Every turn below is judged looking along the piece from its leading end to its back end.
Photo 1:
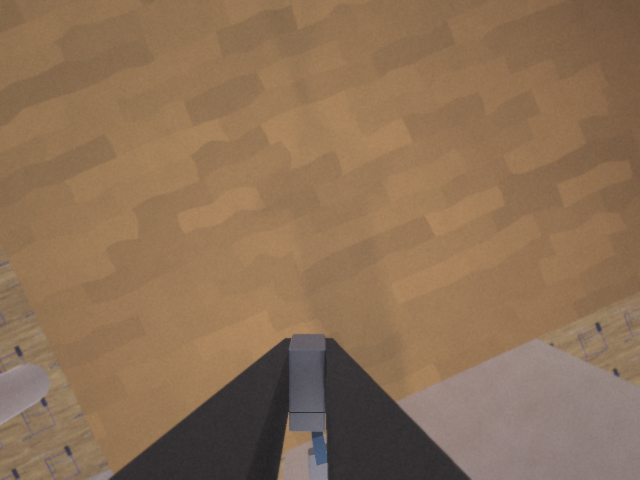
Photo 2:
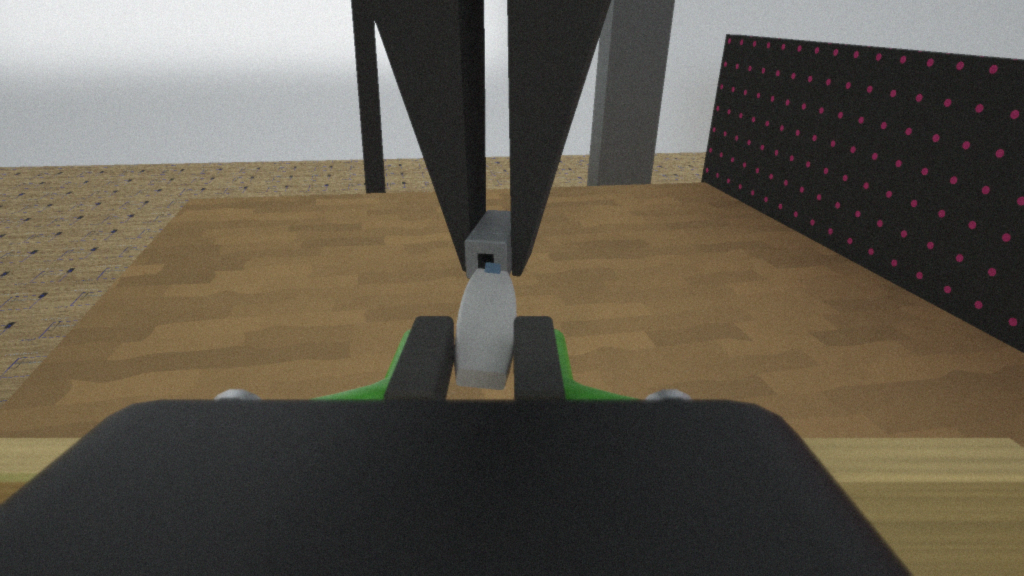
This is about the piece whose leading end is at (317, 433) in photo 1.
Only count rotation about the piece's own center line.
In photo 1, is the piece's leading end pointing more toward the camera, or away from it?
Toward

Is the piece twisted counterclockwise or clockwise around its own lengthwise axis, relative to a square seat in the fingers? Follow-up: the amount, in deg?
Counterclockwise, 7°

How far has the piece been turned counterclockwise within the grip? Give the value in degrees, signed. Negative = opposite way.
+7
